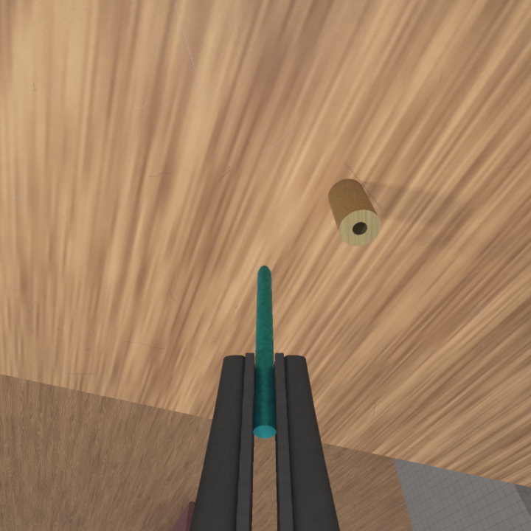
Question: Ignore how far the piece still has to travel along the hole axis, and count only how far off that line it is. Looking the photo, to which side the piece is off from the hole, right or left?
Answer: Left

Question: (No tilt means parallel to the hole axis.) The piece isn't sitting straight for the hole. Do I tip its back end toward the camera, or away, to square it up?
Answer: Away
